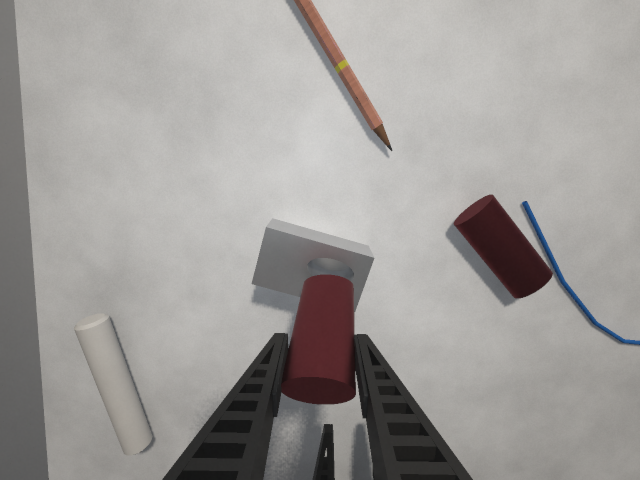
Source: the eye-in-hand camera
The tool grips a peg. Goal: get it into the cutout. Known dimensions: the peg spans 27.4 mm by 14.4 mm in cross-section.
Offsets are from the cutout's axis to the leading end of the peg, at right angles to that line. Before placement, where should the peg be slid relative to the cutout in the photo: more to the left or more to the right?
It should be slid more to the right.
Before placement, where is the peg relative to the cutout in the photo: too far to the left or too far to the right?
It's too far to the left.
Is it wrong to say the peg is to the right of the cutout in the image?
Yes
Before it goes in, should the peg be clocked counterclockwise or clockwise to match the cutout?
clockwise
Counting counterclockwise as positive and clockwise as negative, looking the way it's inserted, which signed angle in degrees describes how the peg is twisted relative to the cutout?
15.7°
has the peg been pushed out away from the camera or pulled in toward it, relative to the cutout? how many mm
pushed out away from the camera, 4.1 mm
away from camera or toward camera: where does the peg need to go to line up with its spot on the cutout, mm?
toward camera, 4.1 mm
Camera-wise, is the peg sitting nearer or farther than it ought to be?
farther
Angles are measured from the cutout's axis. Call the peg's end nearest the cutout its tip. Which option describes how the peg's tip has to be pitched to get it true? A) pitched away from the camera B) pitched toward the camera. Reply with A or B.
A
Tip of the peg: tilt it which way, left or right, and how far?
4.9° to the left
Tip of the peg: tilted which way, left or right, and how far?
4.9° to the right
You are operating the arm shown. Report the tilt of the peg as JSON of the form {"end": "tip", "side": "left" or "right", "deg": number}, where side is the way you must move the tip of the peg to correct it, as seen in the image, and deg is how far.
{"end": "tip", "side": "left", "deg": 4.9}
